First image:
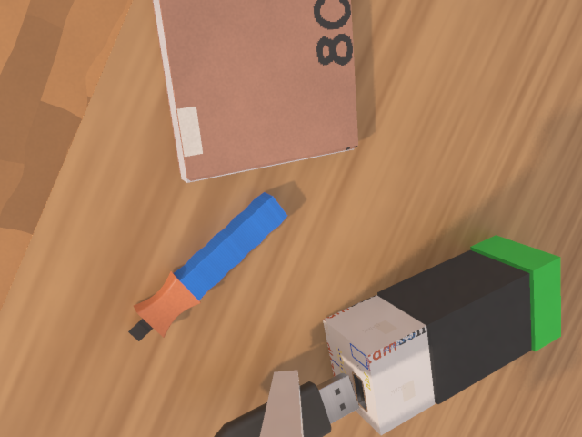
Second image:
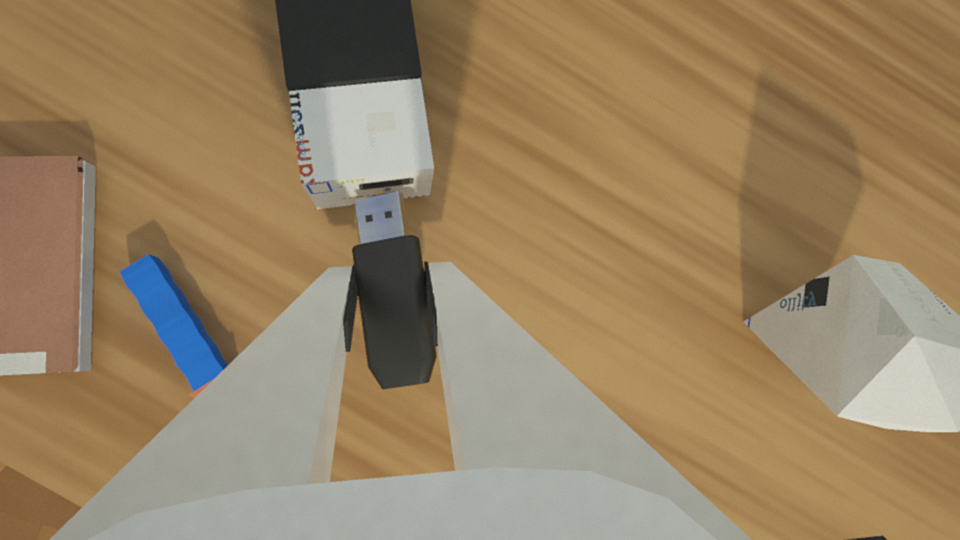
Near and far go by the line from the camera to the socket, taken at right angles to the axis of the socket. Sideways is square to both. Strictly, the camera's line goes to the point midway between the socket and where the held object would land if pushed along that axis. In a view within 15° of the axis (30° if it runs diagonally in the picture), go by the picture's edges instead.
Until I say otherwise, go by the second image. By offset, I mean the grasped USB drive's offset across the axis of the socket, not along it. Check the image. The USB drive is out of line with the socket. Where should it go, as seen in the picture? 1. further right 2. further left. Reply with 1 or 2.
1
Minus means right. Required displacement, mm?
-2 mm
